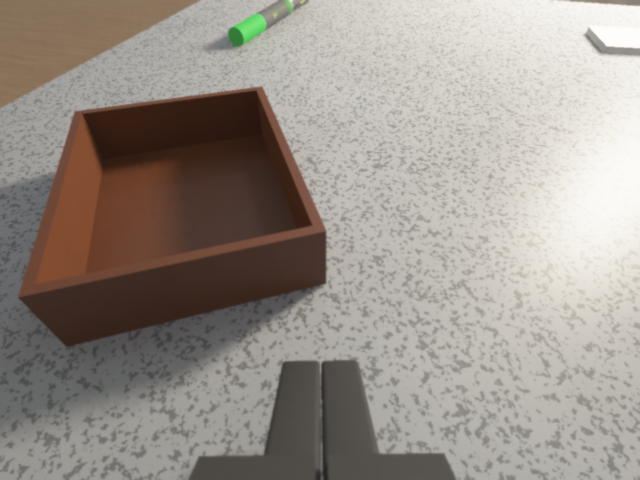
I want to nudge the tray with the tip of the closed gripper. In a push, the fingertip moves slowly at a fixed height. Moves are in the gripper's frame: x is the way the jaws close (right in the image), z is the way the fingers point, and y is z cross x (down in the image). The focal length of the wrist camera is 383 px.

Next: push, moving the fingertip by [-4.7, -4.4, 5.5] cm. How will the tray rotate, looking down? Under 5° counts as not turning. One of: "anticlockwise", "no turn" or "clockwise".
no turn

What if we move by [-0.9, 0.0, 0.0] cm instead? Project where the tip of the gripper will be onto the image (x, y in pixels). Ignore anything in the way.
[290, 374]

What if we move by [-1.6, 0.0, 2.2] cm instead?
[274, 344]

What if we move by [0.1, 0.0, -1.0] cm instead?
[322, 391]

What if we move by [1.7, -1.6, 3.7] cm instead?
[361, 288]
